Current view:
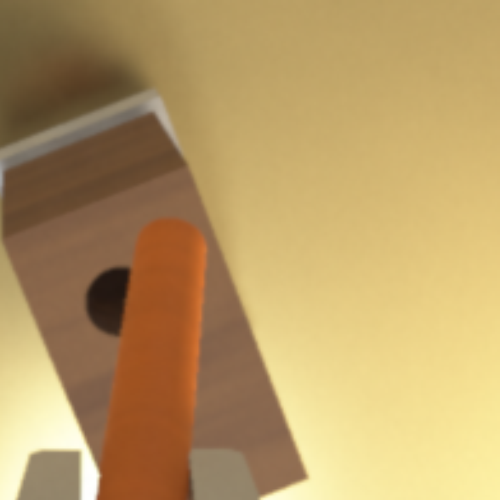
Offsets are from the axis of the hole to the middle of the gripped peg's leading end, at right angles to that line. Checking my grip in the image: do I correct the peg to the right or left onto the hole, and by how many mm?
Left, 7.6 mm
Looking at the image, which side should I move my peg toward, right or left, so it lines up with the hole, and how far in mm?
Left, 7.6 mm
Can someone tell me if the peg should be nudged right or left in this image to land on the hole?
It should be nudged left.
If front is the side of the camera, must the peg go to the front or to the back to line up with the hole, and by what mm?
To the back, 11.7 mm.
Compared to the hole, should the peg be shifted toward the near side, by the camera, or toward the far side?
Toward the far side, 11.7 mm.
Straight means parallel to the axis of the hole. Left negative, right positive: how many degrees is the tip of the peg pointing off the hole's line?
16°
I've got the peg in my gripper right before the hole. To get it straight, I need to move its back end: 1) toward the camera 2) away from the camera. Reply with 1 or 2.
1
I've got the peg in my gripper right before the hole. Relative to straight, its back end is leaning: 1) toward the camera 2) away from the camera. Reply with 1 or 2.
2
